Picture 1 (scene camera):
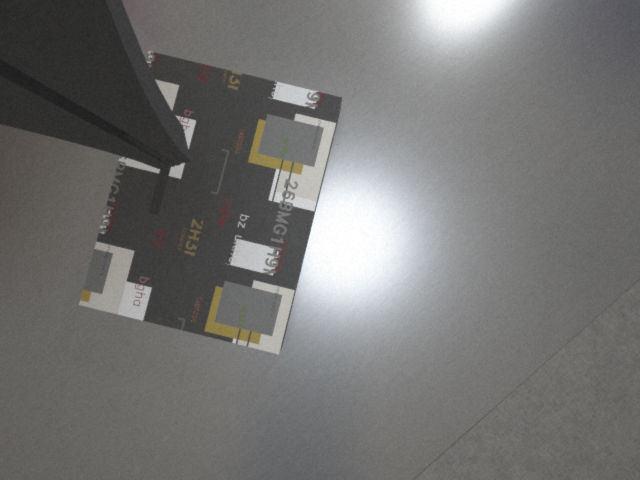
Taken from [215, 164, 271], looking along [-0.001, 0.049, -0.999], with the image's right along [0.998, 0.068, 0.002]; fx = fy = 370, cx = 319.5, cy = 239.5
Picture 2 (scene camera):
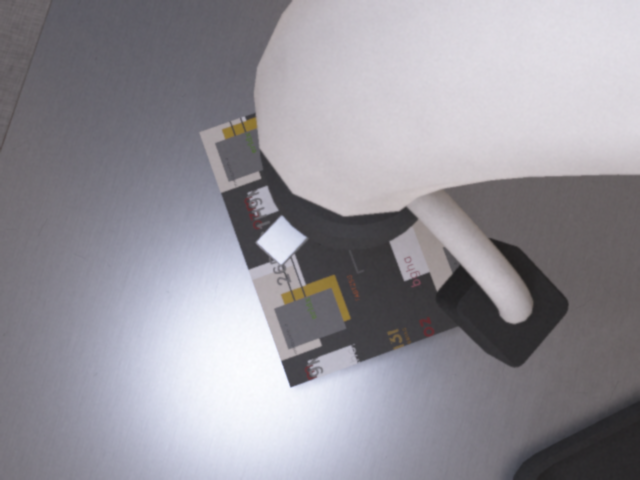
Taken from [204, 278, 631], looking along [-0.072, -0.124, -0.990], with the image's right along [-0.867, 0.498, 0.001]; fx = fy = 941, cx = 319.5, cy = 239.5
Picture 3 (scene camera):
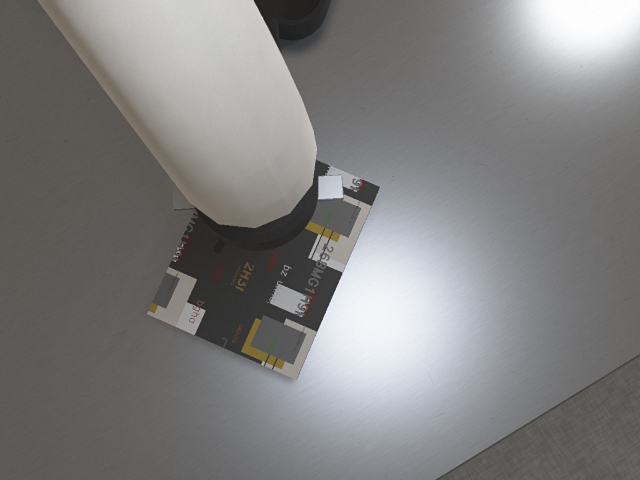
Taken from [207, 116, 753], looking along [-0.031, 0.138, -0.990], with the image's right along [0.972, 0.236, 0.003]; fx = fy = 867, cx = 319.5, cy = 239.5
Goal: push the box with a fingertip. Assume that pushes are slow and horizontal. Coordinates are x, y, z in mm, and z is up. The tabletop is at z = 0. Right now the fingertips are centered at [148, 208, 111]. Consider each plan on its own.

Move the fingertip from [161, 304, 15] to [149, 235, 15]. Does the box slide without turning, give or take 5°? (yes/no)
yes

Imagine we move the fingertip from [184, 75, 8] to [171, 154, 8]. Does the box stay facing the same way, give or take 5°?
No

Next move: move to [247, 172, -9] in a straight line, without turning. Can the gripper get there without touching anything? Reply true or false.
false

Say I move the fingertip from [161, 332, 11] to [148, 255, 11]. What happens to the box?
It slides along with almost no turn.

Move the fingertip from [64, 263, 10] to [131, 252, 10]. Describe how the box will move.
It slides, and turns clockwise by about 20° (seen from above).

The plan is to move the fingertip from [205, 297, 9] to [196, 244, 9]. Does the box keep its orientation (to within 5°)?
No.

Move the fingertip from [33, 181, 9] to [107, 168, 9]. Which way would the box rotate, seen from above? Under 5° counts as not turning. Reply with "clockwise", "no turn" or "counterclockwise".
counterclockwise

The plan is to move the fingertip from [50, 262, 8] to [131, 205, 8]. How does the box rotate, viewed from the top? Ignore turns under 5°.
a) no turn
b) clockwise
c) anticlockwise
a

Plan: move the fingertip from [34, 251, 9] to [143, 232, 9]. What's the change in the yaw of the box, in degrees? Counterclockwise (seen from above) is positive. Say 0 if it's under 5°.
-25

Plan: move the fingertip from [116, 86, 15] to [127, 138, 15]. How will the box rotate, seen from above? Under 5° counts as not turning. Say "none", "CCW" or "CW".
none

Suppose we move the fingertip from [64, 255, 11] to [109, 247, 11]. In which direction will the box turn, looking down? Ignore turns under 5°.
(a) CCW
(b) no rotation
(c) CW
c

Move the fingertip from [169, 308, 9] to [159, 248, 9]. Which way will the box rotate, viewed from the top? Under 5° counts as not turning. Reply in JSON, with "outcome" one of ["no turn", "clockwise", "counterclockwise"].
{"outcome": "no turn"}

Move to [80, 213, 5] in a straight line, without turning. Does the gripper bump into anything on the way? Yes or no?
Yes
